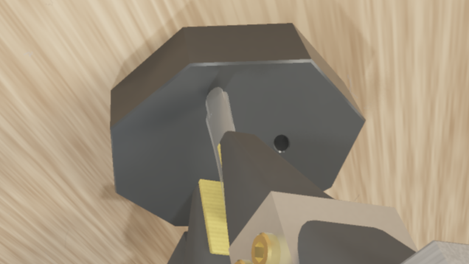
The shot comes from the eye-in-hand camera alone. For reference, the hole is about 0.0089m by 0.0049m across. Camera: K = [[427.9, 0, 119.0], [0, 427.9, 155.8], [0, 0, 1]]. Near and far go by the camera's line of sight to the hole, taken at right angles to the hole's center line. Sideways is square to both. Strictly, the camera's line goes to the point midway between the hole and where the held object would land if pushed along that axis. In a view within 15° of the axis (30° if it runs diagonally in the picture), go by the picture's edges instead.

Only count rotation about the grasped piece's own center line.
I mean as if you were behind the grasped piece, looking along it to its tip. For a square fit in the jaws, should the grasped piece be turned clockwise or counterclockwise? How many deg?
0°
